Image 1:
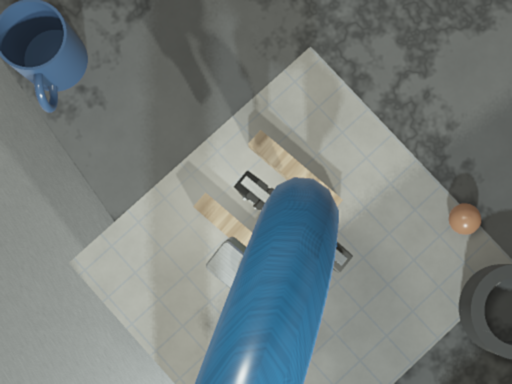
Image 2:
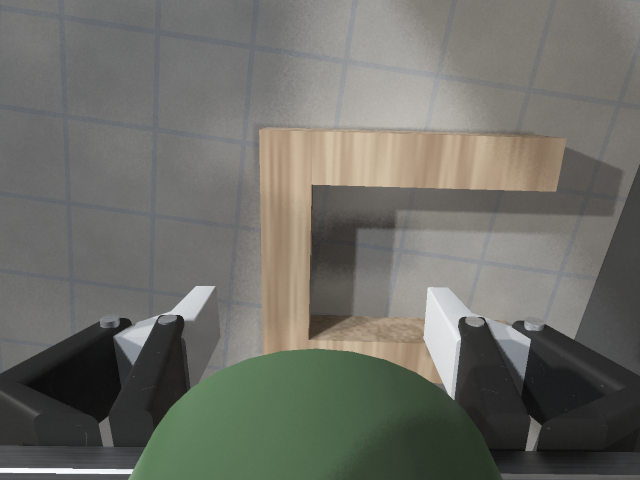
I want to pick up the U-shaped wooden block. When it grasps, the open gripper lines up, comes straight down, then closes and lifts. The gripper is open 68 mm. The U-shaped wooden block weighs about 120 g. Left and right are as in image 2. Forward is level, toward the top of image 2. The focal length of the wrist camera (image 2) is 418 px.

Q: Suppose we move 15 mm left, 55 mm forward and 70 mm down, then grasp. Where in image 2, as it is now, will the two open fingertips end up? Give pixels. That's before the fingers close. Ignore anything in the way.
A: [214, 129] and [365, 129]

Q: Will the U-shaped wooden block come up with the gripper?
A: No.
